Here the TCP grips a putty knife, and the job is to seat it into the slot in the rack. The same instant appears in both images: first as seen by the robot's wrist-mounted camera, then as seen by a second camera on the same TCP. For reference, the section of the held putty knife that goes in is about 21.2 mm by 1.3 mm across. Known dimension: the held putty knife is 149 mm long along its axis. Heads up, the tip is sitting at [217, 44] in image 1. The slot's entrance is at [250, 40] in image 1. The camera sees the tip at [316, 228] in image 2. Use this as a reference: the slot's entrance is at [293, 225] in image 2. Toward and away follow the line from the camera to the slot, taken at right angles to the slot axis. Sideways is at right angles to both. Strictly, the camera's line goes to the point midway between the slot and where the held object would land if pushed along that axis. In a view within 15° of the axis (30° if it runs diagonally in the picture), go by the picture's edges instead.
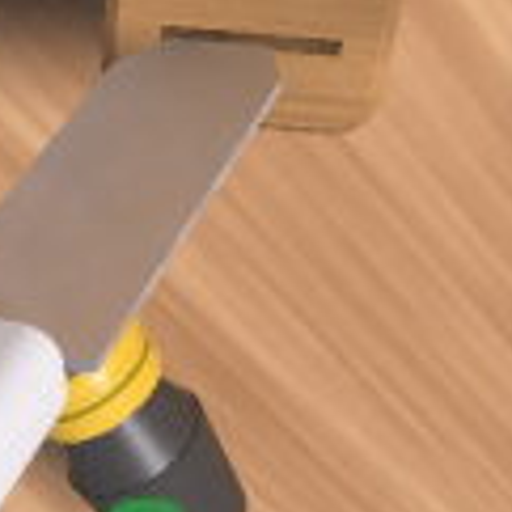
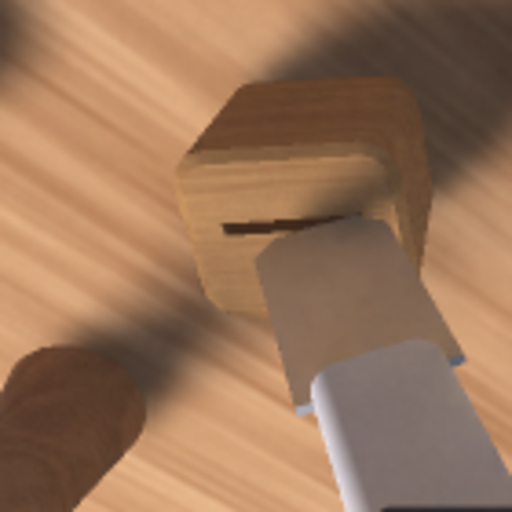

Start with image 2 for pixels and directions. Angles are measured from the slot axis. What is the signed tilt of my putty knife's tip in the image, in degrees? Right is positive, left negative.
-12°
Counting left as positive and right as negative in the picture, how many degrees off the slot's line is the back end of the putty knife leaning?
-12°
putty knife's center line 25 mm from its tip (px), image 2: [338, 280]
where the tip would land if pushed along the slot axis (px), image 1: [219, 37]
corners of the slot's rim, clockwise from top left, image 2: [221, 223], [361, 214], [364, 226], [225, 236]
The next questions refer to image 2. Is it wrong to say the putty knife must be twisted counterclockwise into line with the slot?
Yes
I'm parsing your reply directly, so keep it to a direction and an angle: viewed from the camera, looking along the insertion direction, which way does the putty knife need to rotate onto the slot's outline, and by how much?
clockwise 8°
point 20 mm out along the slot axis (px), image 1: [234, 131]
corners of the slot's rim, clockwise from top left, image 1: [161, 24], [342, 40], [339, 57], [159, 41]
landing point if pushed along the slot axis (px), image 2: [317, 224]
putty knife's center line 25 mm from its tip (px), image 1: [141, 149]
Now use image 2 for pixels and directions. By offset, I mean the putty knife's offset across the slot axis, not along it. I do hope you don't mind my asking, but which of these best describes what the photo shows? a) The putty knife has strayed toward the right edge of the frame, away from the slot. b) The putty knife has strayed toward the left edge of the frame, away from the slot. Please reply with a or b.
a
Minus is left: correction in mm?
-3 mm
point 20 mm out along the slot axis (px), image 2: [274, 268]
